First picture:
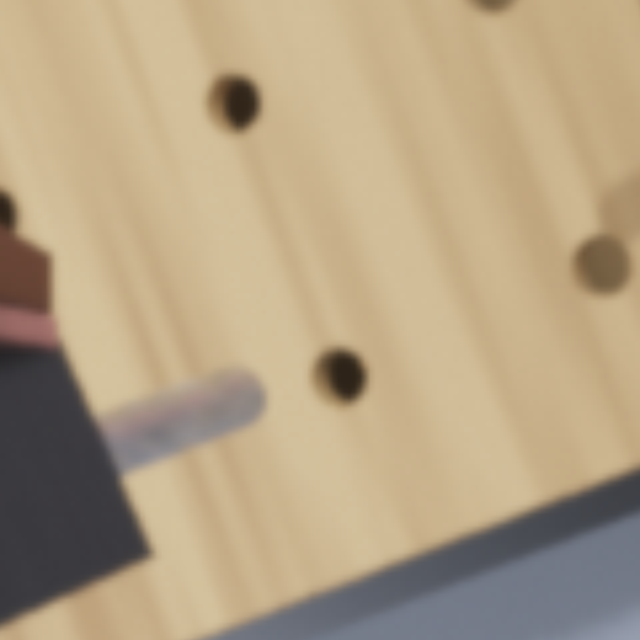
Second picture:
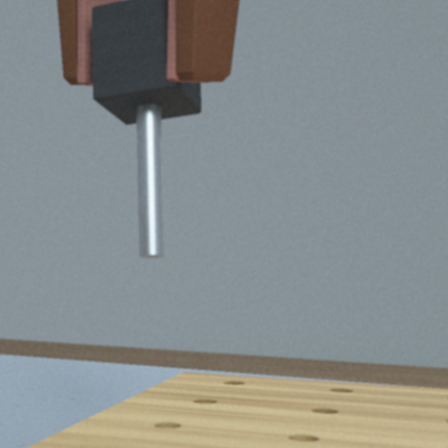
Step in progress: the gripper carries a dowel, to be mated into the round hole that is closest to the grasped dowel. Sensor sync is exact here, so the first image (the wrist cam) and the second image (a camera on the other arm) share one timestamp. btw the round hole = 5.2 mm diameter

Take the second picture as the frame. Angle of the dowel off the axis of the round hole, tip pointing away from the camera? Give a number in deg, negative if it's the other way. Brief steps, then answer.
If it were straight, the dowel would be seen about 89° from end-on
It's seen about 99° from end-on
Its tail end leans 99 - 89 = 10° farther from the camera, so its tip points closer to the camera
Answer: -10

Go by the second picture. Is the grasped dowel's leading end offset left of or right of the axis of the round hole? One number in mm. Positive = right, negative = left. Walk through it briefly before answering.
Tip at [151, 256], round hole at [167, 425]
Gap along the axis ≈ 32.6 mm
Pushed straight in, it lands at [151, 429]
Its miss has a component of 15.9 px left
Scale that way ≈ 5.26 px/mm
Offset = 15.9 / 5.26 = 3.0 mm
Answer: -3.0

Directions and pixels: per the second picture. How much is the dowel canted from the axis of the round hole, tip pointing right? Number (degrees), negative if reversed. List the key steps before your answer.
Tip at [151, 256]
30 mm back along its center line: [148, 99]
If it were straight, that would be at [152, 91]
The difference has a component of 4.0 px left
At about 5.39 px/mm, that's 4.0 / 5.39 = 0.7 mm
Its tail end leans asin(0.7 / 30) = 1° that way, so its tip points right
Answer: 1

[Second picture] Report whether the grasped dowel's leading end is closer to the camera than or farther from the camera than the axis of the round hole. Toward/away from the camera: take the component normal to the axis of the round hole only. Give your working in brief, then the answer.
The second picture: tip at [151, 256], round hole at [167, 425]
The first picture: tip at [239, 396], round hole at [339, 377]
Let g be the gap along the axis, d the offset away from the second picture's camera, and s the offset to the right in the second picture
s ≈ -3.0 mm
In the second picture it looks 31.0 mm out along the axis: 0.98 g + 0.22 d = 31.0
In the first picture it looks 7.6 mm out along the axis: 0.37 g + 0.78 d + 0.51 s = 7.6
Solving: g = 32.5 mm, d = -3.7 mm
Answer: closer
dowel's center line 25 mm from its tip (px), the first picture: [47, 468]
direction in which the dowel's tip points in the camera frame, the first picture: [0.40, -0.24, 0.88]
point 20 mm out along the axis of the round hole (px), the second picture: [167, 322]
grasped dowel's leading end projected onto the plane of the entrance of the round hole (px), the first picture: [392, 374]
